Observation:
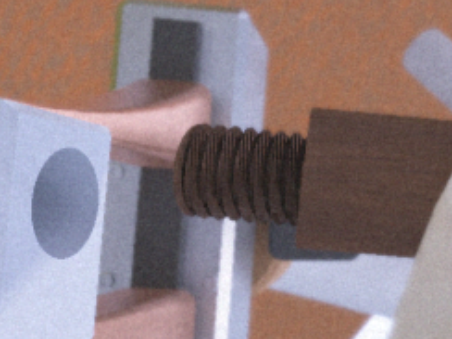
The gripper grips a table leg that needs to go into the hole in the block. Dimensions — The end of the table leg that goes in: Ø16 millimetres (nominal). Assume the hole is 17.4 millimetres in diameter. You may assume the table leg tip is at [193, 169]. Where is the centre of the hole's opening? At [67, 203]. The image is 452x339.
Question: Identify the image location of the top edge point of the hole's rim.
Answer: [71, 147]

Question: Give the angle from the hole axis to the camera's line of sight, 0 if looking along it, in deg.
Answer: 59 degrees

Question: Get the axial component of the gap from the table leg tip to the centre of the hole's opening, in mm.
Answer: 16.2 mm

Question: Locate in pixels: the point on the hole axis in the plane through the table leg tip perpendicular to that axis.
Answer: [171, 207]

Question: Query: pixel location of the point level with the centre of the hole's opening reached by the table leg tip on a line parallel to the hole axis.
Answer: [95, 165]

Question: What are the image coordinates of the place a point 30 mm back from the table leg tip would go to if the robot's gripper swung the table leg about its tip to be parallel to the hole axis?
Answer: [374, 177]

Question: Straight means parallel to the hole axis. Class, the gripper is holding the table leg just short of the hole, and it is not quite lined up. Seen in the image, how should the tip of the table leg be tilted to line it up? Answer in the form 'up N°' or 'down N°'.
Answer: down 3°

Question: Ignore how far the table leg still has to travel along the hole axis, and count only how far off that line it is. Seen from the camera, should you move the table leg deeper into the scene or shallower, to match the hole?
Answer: Shallower

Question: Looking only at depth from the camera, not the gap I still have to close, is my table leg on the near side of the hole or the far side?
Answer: It's on the far side.
